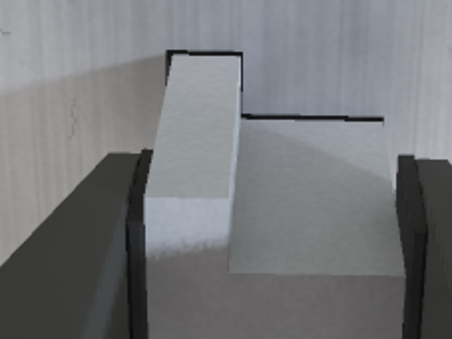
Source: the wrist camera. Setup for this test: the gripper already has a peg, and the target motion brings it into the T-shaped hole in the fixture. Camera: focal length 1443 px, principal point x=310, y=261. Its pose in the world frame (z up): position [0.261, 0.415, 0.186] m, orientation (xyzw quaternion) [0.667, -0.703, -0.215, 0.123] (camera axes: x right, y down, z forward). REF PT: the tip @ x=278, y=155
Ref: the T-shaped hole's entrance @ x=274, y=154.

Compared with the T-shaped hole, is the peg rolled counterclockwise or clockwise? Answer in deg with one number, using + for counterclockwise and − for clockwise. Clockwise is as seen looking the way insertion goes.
0
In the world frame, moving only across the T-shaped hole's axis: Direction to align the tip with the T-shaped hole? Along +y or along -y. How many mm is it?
+y, 0.4 mm
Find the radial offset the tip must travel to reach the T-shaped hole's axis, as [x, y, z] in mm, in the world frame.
[-0.4, 0.4, 0.1]
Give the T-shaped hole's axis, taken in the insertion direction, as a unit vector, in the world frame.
[0.01, 0.13, -0.99]
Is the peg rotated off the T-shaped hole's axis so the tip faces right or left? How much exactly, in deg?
0°
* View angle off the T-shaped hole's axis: 24°
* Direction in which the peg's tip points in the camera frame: [-0.01, -0.47, 0.88]
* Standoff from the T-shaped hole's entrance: 1.1 mm
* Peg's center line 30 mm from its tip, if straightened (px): x=276, y=274
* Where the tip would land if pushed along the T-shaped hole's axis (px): x=278, y=151
